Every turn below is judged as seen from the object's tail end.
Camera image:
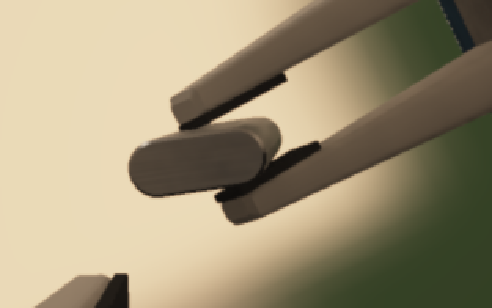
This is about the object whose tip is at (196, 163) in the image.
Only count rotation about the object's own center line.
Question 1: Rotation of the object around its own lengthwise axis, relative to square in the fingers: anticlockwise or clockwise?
Anticlockwise
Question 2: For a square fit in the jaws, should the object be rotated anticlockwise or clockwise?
Clockwise
